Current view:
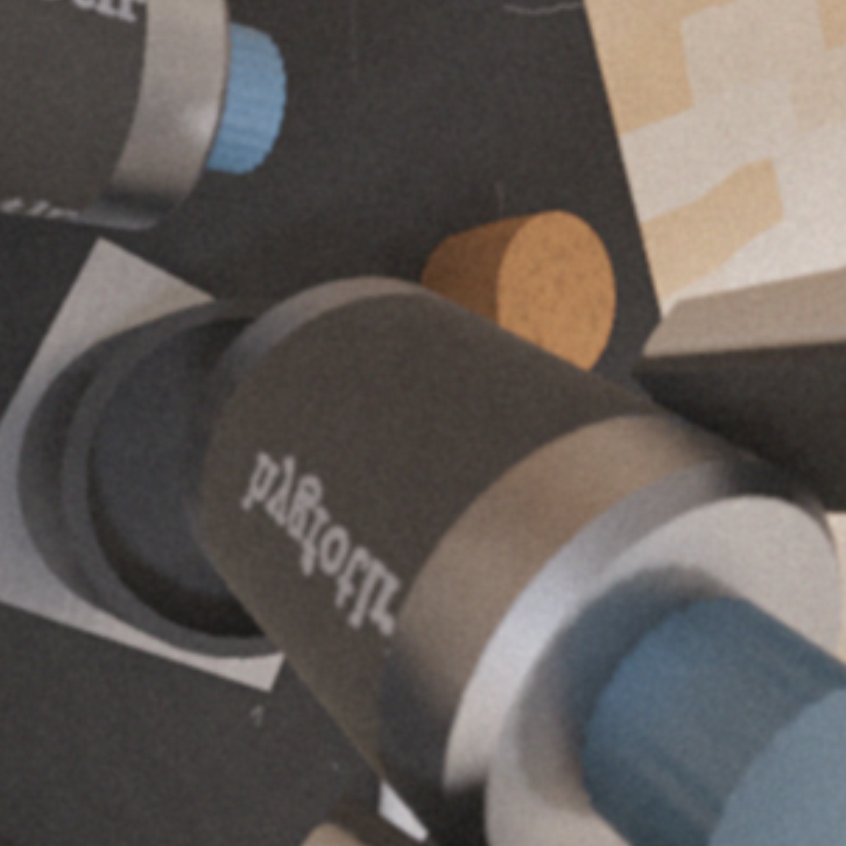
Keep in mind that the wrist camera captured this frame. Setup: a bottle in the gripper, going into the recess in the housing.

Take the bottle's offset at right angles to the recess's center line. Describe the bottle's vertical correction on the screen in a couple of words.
Move it down
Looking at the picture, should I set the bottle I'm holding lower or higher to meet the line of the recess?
lower
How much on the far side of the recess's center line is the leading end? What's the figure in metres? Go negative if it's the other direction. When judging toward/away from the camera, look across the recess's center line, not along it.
0.0026
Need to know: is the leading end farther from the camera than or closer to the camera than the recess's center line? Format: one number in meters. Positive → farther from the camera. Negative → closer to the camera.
0.0026
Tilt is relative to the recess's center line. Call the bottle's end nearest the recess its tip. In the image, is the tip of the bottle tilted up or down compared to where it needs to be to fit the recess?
up
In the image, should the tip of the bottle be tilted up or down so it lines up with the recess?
down
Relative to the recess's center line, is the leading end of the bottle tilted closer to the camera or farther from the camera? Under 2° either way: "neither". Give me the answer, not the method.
Closer
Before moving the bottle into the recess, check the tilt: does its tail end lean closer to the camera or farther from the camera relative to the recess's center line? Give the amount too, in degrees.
4° farther
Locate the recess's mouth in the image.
(258, 476)
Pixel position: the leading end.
(348, 441)
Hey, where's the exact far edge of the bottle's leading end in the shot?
(475, 441)
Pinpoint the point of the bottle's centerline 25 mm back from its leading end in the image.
(466, 537)
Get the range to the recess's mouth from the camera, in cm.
13.9 cm
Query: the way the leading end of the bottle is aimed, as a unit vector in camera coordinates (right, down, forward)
[-0.60, -0.33, 0.73]
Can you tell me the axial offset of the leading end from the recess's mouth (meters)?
0.0206
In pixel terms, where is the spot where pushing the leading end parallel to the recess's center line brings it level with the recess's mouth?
(279, 442)
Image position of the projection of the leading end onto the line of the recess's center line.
(324, 480)
